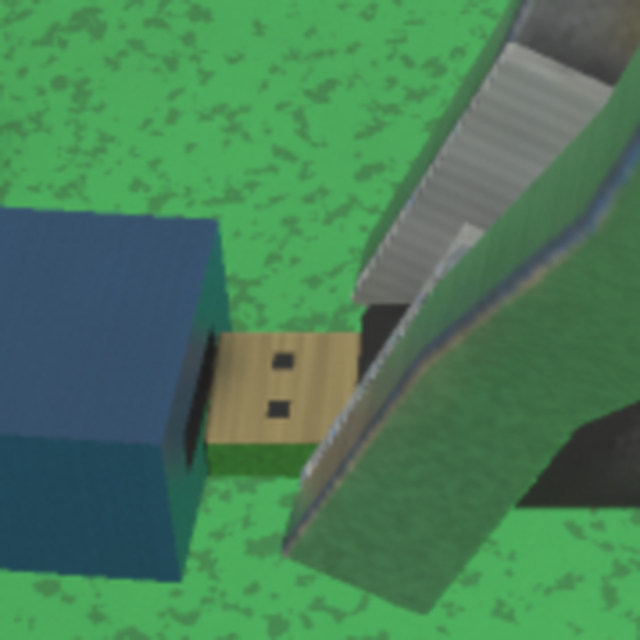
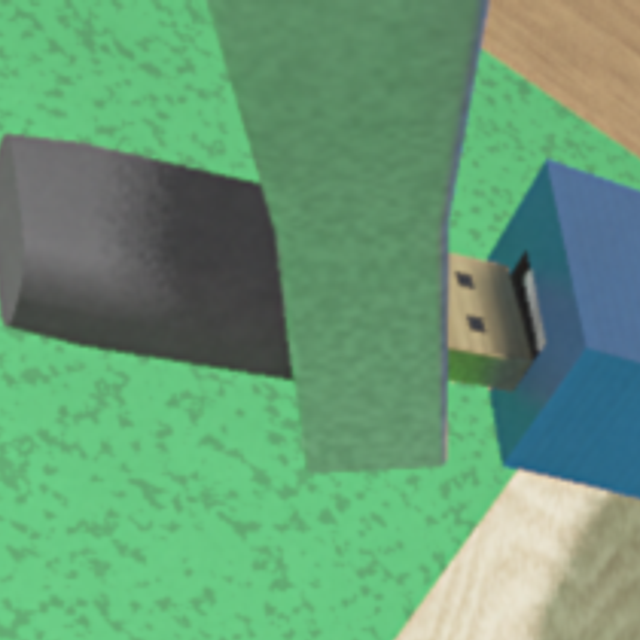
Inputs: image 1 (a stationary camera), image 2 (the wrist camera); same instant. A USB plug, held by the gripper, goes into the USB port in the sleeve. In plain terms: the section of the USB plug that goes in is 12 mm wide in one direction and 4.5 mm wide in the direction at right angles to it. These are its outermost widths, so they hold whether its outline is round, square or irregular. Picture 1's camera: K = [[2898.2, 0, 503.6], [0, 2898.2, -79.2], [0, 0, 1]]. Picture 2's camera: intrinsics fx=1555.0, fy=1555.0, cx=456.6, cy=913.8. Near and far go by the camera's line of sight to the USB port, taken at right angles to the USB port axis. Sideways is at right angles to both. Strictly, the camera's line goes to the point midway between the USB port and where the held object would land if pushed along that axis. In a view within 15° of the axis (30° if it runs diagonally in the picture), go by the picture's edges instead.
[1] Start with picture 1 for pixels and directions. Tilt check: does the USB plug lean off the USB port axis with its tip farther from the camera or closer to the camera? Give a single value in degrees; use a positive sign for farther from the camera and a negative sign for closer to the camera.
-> -4
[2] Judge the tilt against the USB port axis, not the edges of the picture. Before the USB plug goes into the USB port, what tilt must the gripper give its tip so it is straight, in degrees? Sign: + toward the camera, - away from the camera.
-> -4°
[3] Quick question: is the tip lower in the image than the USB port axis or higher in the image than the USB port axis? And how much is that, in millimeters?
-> 0.4 mm lower
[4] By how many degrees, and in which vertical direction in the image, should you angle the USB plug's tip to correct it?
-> 4° up
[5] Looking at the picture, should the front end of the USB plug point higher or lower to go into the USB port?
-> higher
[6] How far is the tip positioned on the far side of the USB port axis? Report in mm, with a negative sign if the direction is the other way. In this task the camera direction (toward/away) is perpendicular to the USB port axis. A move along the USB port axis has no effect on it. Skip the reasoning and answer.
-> 1.6
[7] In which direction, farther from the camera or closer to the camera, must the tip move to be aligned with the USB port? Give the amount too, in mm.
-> 1.6 mm closer
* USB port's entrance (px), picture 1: (200, 398)
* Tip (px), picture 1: (212, 404)
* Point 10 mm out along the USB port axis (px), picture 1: (323, 406)
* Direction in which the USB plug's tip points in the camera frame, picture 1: [-1.00, 0.00, 0.02]
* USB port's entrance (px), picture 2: (523, 314)
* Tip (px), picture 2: (511, 328)
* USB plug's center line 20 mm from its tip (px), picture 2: (322, 292)
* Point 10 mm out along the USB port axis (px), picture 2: (431, 287)
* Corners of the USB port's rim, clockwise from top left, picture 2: (526, 247), (545, 344), (520, 381), (503, 285)
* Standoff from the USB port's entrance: 0.7 mm
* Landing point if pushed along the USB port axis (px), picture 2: (517, 330)
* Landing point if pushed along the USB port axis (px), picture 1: (203, 404)
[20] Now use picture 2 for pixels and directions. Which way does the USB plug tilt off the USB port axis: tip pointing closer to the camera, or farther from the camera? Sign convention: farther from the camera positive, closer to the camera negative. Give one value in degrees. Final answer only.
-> 4
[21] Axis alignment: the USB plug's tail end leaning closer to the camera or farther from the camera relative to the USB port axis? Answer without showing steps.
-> Closer
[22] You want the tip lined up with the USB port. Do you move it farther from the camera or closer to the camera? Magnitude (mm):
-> 0.4 mm closer
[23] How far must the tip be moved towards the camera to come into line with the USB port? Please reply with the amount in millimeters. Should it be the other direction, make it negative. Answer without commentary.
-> 0.4
